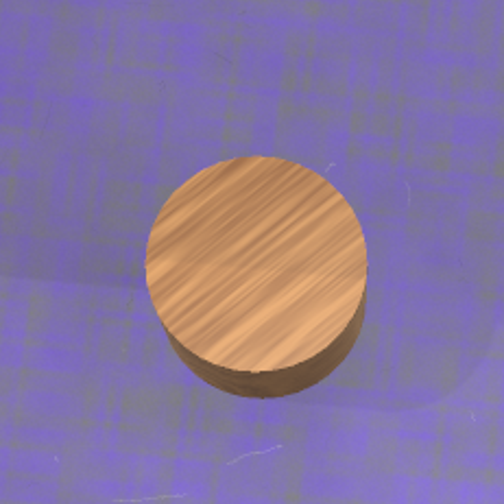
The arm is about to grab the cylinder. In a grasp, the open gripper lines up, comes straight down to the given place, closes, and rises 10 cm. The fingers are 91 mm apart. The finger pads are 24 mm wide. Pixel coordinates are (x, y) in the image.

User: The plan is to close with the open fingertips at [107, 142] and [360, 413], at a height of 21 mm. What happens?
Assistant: It's held firmly, and lifts cleanly.
